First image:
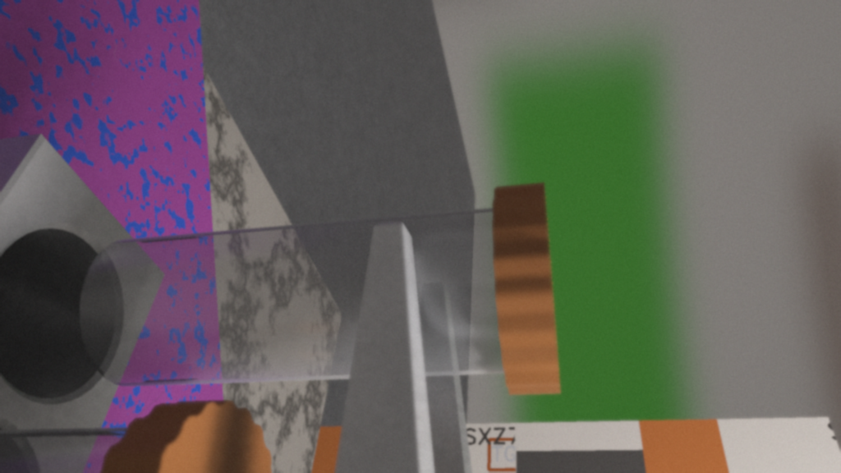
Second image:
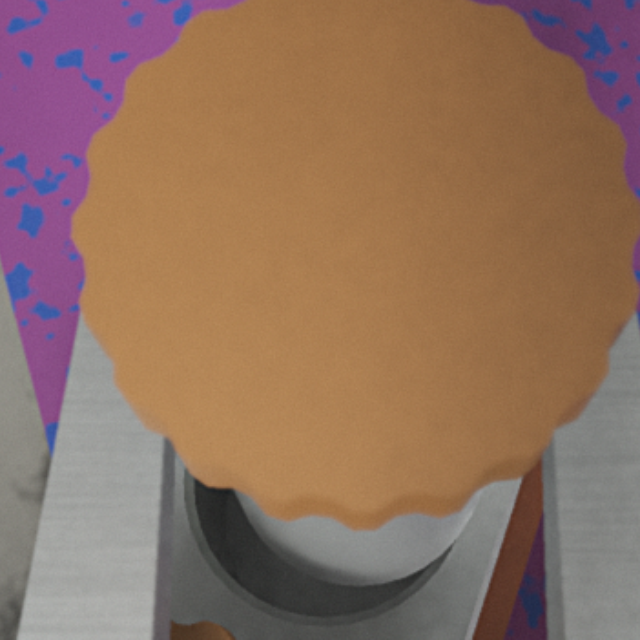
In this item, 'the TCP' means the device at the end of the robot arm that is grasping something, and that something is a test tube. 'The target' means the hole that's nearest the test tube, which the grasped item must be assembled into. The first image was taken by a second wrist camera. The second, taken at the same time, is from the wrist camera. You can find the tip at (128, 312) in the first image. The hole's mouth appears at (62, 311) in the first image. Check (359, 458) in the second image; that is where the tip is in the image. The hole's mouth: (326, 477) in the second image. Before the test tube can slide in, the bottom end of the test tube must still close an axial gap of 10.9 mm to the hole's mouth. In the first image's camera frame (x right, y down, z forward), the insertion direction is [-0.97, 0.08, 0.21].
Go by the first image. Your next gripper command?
Shift the test tube 4 mm to the near side. Then guide it straight in.
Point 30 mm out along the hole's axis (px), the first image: (205, 302)
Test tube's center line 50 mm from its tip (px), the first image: (380, 296)
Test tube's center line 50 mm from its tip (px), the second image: (358, 345)
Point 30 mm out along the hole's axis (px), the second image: (313, 428)
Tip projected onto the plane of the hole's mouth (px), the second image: (360, 475)
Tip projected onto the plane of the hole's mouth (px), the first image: (78, 315)
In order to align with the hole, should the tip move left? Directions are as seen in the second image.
Yes
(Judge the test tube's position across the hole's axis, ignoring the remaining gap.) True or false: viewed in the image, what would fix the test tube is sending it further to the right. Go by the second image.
False
